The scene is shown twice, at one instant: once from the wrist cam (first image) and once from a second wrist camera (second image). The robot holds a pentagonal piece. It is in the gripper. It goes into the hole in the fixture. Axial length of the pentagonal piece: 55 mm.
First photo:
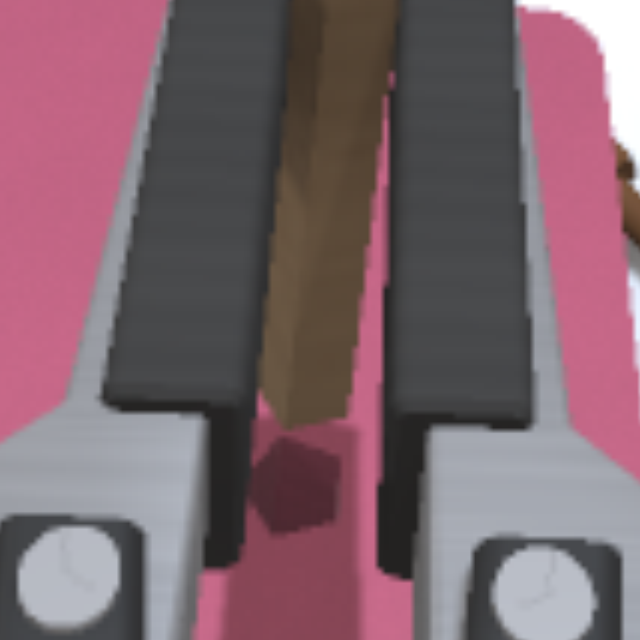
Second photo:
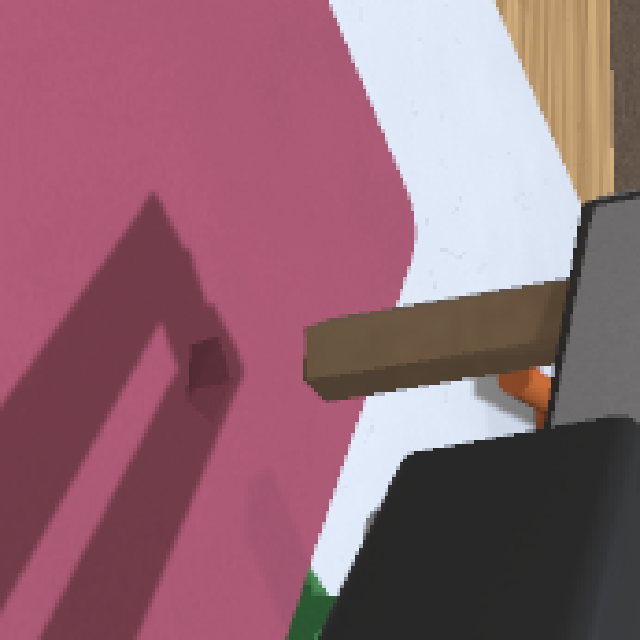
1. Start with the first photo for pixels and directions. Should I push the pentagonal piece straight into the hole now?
Yes. It's lined up and straight, so guide it straight in.
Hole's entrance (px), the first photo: [294, 485]
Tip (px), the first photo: [305, 385]
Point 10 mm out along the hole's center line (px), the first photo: [303, 401]
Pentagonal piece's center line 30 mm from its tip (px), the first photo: [335, 95]
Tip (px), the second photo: [319, 358]
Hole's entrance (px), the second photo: [208, 377]
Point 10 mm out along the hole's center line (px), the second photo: [302, 361]
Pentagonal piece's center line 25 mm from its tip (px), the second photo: [560, 318]
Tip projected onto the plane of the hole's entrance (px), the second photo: [208, 377]
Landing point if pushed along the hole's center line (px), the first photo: [295, 485]
